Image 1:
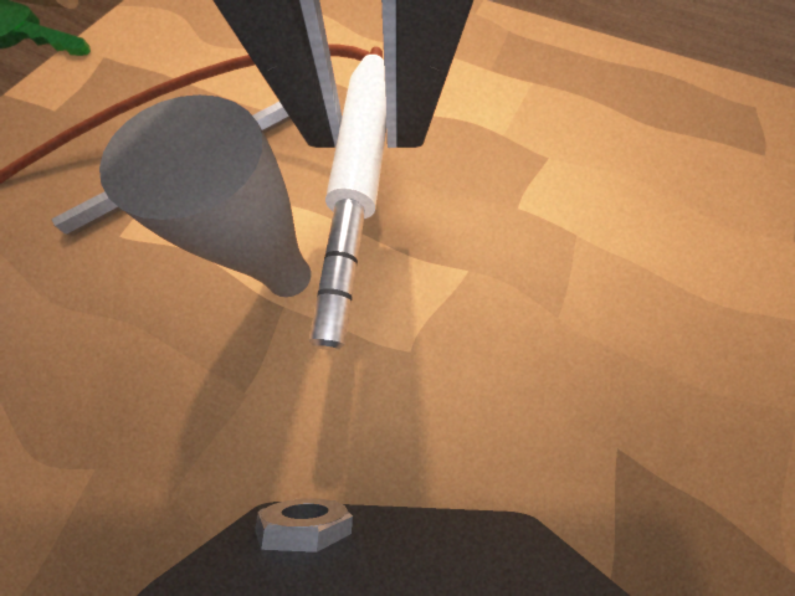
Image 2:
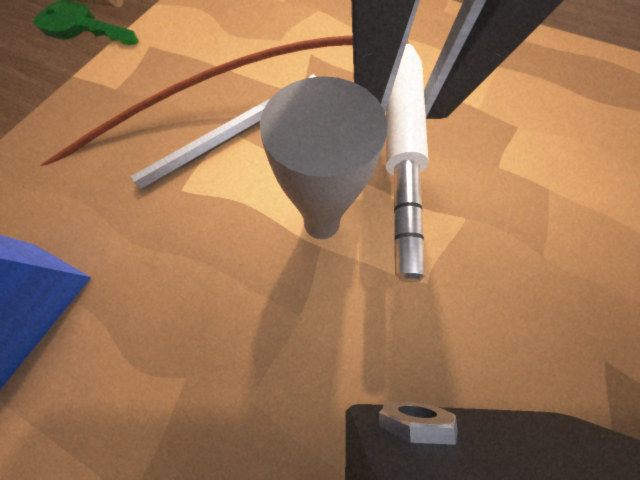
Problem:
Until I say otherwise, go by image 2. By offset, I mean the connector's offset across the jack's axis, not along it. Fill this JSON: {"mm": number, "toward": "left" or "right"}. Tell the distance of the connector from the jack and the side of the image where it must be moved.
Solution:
{"mm": 1, "toward": "left"}
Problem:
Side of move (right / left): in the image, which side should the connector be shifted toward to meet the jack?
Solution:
Left
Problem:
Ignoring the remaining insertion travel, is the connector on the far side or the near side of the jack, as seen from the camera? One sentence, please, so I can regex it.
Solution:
It is on the near side.
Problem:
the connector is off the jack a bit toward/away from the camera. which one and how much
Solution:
toward, 1 mm
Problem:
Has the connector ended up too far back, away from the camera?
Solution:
No
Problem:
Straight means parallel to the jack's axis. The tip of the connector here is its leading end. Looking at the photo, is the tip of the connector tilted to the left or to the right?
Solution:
To the left.
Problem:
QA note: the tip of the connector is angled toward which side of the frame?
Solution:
Left
